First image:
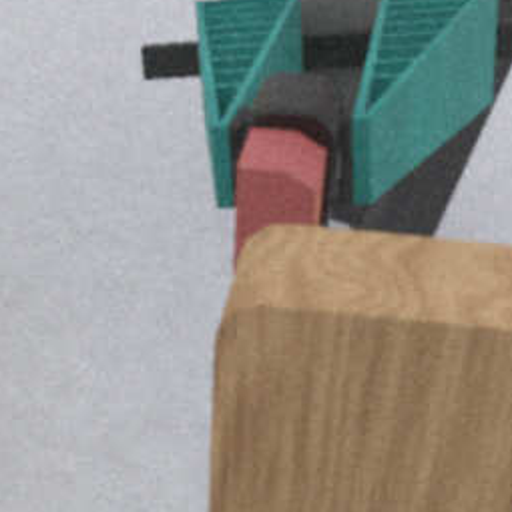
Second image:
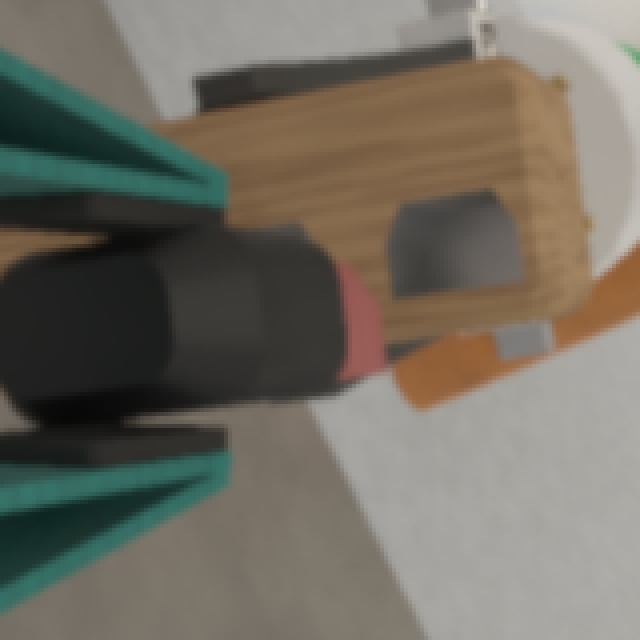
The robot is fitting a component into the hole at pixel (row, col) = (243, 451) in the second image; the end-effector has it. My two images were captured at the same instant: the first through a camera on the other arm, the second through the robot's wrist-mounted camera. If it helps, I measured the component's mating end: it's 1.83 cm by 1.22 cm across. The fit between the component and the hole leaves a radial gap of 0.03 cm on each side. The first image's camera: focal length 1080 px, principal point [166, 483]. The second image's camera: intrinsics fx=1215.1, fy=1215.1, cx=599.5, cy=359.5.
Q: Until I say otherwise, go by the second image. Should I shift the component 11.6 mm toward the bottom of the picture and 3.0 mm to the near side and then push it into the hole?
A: No. That move goes the wrong way. Move the component 11.6 mm toward the top of the picture and 3.0 mm to the near side. Then push it straight in.
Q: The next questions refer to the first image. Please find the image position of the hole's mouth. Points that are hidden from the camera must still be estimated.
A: [328, 322]
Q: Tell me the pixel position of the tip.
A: [274, 226]
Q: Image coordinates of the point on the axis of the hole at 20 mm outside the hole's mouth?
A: [340, 246]
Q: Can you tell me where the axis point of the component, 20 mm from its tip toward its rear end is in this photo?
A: [288, 172]
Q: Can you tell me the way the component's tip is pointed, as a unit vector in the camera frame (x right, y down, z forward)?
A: [-0.20, 0.63, -0.75]
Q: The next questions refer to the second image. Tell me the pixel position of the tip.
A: [303, 327]
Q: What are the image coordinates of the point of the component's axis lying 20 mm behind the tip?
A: [199, 327]
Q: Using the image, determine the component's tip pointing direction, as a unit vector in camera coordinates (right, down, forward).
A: [0.23, -0.03, 0.97]
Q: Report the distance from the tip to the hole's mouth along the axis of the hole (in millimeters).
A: 35.0
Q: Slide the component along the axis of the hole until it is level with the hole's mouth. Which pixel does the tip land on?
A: [423, 327]
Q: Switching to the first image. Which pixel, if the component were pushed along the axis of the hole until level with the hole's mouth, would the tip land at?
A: [241, 350]
